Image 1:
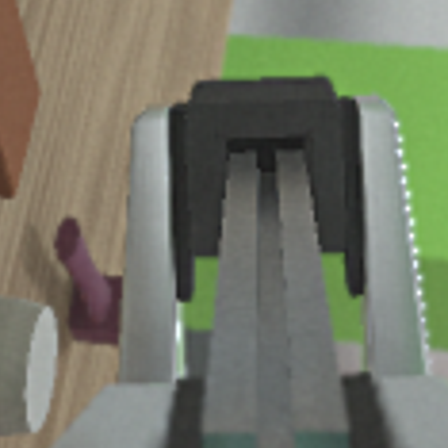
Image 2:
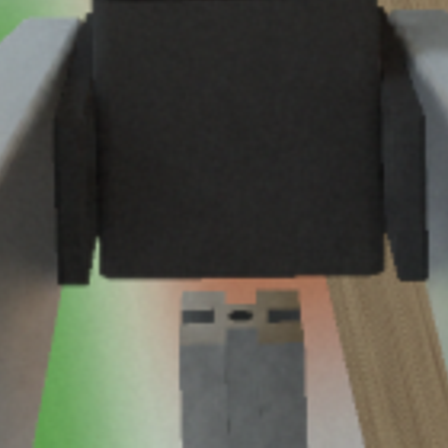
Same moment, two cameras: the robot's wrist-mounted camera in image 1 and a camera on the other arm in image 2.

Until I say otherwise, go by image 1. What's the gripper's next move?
It's lined up and straight, so guide it straight in.

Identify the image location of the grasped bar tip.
[267, 188]

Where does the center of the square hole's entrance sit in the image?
[265, 179]

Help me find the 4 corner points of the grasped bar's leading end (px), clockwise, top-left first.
[229, 152], [303, 150], [306, 223], [232, 225]

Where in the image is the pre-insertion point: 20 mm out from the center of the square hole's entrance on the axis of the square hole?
[266, 206]

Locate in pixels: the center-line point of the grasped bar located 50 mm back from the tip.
[270, 269]

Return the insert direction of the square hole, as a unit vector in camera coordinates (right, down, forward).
[0.05, -0.04, 1.00]

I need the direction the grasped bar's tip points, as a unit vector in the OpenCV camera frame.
[0.05, -0.03, 1.00]

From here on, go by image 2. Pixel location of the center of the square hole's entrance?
[241, 223]

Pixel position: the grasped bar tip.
[240, 316]

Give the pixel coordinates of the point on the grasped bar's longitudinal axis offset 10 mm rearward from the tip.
[244, 437]

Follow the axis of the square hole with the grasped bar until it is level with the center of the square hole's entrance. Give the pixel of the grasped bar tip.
[237, 222]

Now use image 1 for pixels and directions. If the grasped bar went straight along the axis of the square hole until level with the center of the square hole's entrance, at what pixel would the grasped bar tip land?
[267, 178]
